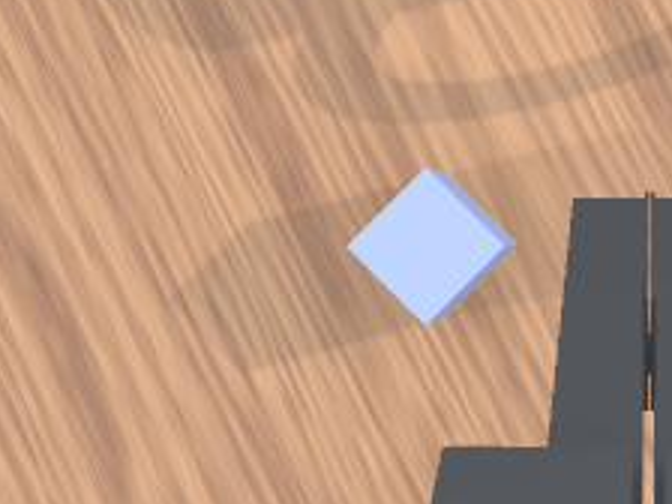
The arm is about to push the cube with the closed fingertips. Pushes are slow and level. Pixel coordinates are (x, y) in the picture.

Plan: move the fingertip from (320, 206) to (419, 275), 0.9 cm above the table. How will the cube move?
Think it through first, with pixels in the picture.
In the picture, it goes mostly right.
The center of mass is at (436, 245).
The push's line passes below the center of mass.
Pushing right, below the center of mass, turns it counterclockwise.
Answer: It slides, and turns counterclockwise by about 55° (seen from above).
